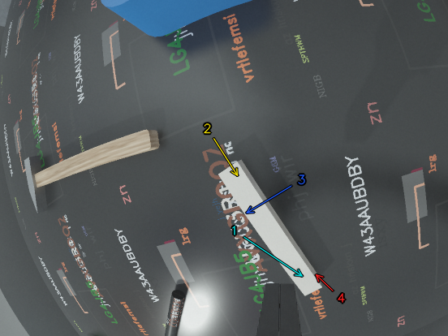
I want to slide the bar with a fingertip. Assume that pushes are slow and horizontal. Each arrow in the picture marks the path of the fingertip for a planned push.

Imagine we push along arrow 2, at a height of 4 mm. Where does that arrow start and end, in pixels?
From (213, 138) to (237, 175)

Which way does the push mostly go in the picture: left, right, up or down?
down

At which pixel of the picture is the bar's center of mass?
(274, 233)

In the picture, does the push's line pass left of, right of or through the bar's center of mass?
Through it

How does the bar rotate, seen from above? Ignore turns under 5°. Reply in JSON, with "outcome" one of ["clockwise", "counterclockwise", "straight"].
{"outcome": "straight"}
